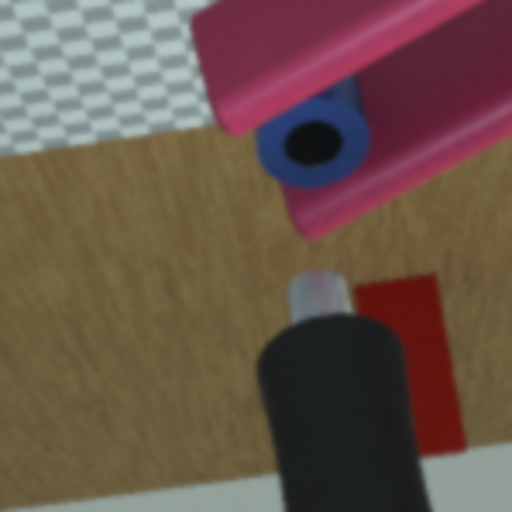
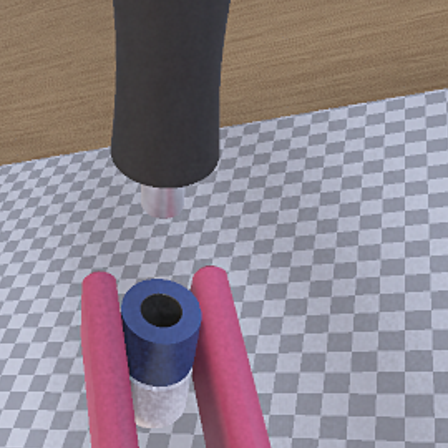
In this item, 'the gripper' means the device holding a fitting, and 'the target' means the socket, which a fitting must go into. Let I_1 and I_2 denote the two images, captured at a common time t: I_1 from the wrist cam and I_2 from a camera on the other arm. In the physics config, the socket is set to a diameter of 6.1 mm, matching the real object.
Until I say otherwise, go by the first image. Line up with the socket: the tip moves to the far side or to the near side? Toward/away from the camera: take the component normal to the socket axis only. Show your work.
The first image: tip at (316, 289), socket at (313, 144)
The second image: tip at (162, 204), socket at (161, 310)
Let g be the gap along the axis, d the offset away from the first image's camera, and s the offset to the right in the first image
s ≈ -2.1 mm
In the first image it looks 14.1 mm out along the axis: 0.63 g + 0.78 d + 0.01 s = 14.1
In the second image it looks -1.8 mm across the axis (right is positive): -1.0 d - 0.08 s = -1.8
Solving: g = 20.0 mm, d = 2.0 mm
=> near side
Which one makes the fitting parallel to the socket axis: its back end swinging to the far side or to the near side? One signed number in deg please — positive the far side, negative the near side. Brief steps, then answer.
Tip at (316, 289)
20 mm back along its center line: (345, 448)
If it were straight, that would be at (341, 441)
The difference has a component of 7.9 px to the far side
At about 7.39 px/mm, that's 7.9 / 7.39 = 1.1 mm
Its back end leans asin(1.1 / 20) = 3° that way, so its tip points to the near side
=> -3
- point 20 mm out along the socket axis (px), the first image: (335, 271)
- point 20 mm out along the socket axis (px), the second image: (173, 218)
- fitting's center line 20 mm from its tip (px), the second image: (167, 89)
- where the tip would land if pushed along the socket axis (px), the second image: (151, 296)
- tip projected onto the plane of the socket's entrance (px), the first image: (296, 161)
